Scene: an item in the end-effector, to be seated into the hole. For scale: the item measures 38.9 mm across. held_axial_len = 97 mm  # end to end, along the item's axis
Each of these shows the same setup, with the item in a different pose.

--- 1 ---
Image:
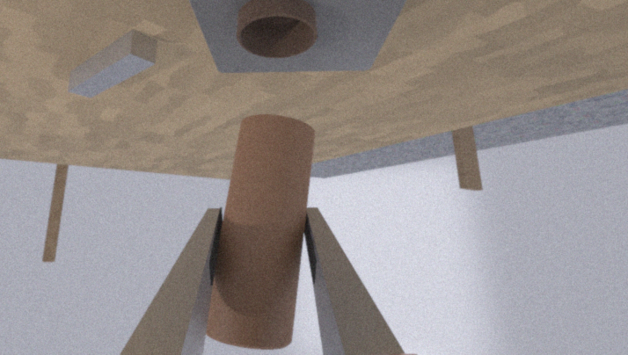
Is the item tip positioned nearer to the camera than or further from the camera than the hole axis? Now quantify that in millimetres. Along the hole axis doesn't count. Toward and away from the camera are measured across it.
Further, 6.6 mm

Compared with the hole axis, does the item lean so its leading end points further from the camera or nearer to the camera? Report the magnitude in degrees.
Further, 3.3°

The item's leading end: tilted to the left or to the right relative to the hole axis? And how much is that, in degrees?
Right, 8.5°
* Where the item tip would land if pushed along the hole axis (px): (276, 45)

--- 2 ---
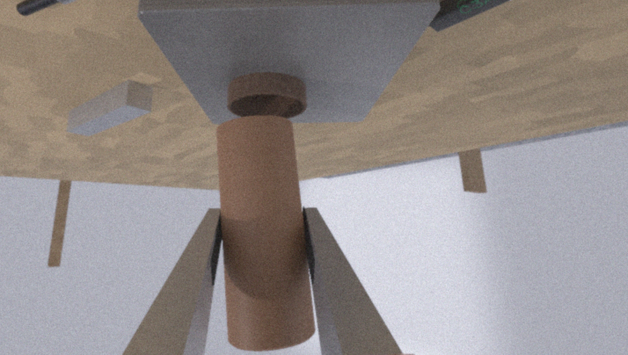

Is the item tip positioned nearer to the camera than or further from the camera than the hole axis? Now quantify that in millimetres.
Nearer, 7.5 mm

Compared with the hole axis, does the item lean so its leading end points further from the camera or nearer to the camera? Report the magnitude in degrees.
Nearer, 0.1°

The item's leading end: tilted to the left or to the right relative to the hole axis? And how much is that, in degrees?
Left, 5.0°
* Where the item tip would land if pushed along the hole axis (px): (254, 103)

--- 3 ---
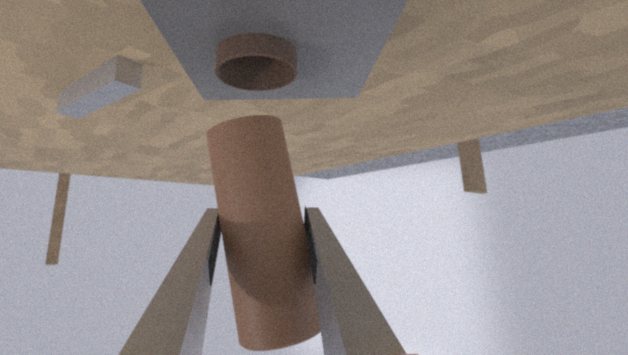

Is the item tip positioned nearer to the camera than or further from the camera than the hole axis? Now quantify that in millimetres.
Further, 4.3 mm

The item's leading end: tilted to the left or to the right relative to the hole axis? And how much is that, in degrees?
Left, 11.2°
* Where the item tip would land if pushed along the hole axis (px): (245, 78)

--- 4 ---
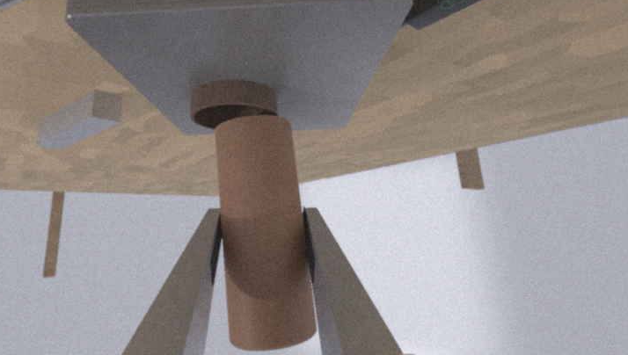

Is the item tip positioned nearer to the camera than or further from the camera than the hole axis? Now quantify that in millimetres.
Further, 6.1 mm

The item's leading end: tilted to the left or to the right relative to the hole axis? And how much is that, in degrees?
Left, 4.2°
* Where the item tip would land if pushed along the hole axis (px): (253, 122)

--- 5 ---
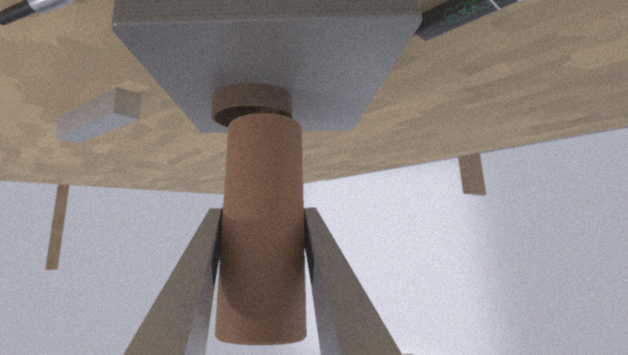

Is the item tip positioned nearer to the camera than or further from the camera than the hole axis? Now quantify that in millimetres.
Further, 0.5 mm

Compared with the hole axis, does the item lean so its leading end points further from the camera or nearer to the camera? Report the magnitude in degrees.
Further, 7.6°

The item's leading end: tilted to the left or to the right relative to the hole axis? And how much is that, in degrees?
Right, 1.3°
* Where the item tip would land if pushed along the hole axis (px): (265, 119)
